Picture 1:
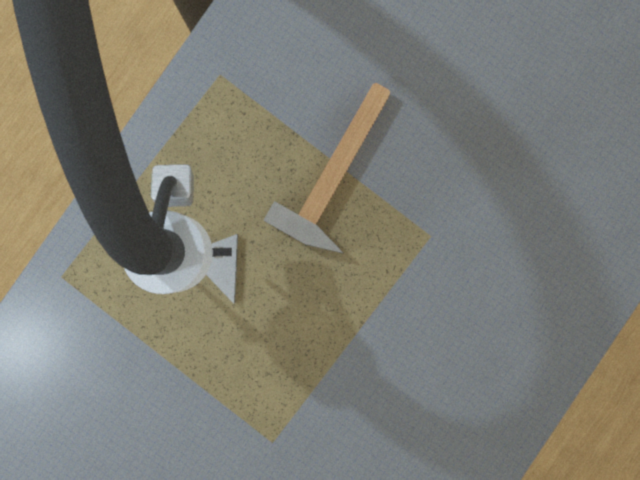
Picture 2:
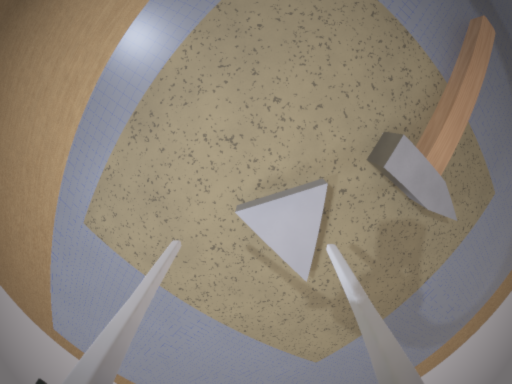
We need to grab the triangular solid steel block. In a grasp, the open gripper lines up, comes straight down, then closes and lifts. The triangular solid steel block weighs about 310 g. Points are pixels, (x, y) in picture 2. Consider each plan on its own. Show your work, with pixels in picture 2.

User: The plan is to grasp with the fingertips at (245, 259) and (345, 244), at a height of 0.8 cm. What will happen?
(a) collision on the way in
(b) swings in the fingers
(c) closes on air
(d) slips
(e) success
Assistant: Way in: clear.
The fingers overlap it by 0.6 cm from their tips.
They meet a corner or a slope.
That's too steep for friction to hold.
Answer: d

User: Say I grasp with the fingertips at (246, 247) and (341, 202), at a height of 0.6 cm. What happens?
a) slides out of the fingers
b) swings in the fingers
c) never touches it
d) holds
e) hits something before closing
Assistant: Way in: clear.
The fingers overlap it by 0.8 cm from their tips.
Width at the pads: 4.7 cm
Once gripped, the pads press on it about 25° from head-on.
Weight: about 310 g
Center of mass: (290, 226), 0.3 cm horizontally from the middle of where it's gripped
The pads can hold that.
Answer: d

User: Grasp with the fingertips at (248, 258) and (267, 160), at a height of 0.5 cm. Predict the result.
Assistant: Way in: clear.
The fingers overlap it by 0.9 cm from their tips.
They meet a corner or a slope.
That's too steep for friction to hold.
Answer: It slips out of the fingers as they lift.

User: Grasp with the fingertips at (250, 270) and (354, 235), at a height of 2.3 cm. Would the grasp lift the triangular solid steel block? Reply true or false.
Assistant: Way in: clear.
Between the pads: nothing. They close 0.9 cm short of it.
Answer: false

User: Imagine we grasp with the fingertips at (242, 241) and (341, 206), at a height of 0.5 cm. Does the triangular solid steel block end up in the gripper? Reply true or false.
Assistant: Way in: clear.
The fingers overlap it by 0.9 cm from their tips.
Width at the pads: 4.7 cm
Once gripped, the pads press on it about 25° from head-on.
Weight: about 310 g
Center of mass: (290, 226), 0.2 cm horizontally from the middle of where it's gripped
The pads can hold that.
Answer: true
